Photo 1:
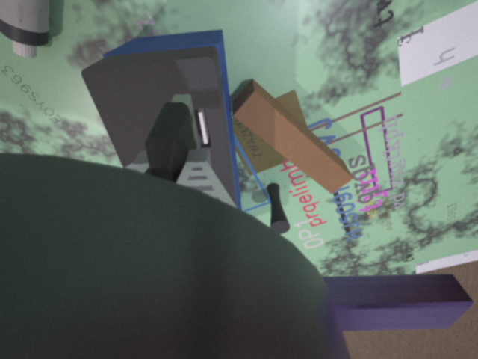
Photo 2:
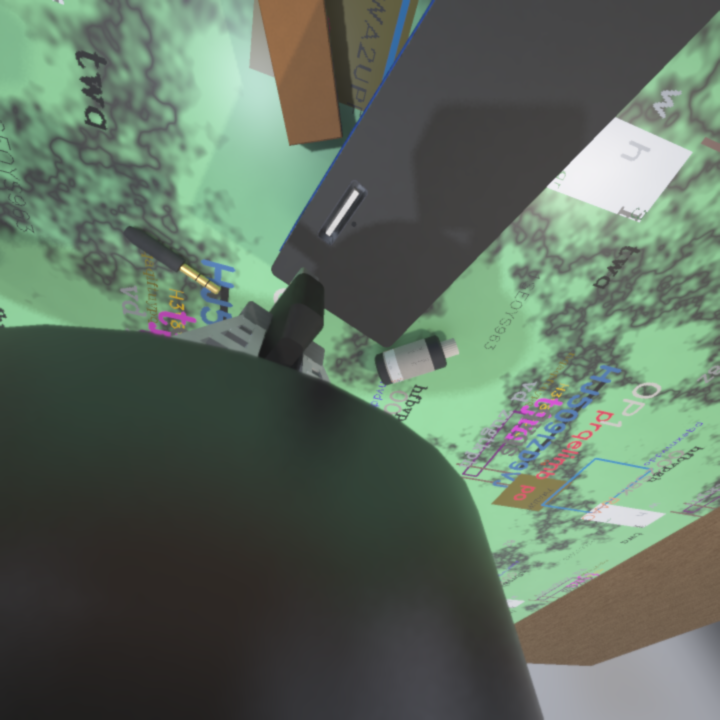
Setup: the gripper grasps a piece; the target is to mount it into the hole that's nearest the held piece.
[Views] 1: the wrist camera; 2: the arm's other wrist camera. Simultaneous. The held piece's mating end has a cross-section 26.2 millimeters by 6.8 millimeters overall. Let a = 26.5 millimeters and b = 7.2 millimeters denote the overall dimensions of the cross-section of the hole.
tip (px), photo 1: (187, 124)
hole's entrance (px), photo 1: (203, 129)
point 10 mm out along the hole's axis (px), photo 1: (201, 137)
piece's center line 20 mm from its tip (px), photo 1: (179, 153)
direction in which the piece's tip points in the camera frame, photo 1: [0.00, -0.67, 0.74]
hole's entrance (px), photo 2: (341, 214)
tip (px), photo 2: (288, 302)
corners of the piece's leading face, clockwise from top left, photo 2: (302, 265), (320, 279), (275, 335), (258, 324)
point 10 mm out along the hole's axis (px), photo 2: (341, 219)
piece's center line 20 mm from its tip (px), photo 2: (281, 330)
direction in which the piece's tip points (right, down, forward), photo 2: [-0.09, -0.55, 0.83]
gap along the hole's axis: 45.8 mm
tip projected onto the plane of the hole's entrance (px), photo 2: (304, 257)
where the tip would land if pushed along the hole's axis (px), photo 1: (200, 88)
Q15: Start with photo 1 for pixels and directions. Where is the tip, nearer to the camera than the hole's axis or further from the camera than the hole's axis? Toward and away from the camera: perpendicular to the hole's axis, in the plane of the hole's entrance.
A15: nearer
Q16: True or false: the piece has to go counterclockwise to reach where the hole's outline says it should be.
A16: True.
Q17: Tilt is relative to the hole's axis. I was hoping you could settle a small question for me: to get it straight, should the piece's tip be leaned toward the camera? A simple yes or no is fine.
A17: No
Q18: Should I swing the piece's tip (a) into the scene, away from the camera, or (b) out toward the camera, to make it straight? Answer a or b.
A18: a
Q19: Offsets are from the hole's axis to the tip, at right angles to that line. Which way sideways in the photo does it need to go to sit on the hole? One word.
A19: right
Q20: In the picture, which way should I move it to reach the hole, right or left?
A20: right
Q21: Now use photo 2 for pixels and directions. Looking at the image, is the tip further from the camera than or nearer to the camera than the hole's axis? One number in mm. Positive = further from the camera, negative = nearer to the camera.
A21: 22.5
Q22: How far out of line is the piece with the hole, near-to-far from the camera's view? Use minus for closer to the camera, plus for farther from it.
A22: +22.5 mm
